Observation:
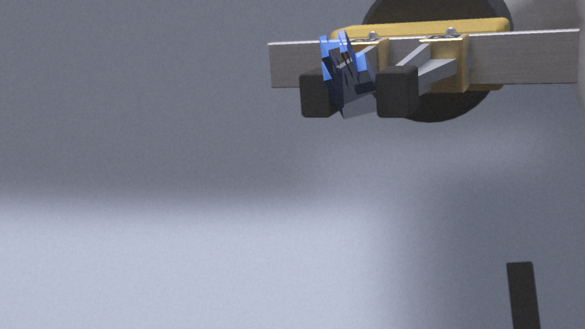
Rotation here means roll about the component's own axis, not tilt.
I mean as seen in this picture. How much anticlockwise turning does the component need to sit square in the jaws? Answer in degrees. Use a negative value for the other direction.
-16
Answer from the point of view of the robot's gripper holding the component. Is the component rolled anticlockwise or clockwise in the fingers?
Clockwise
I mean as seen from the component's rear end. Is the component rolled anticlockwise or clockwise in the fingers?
Clockwise
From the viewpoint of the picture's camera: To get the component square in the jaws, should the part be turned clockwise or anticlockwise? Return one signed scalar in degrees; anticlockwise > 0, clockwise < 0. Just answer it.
-16
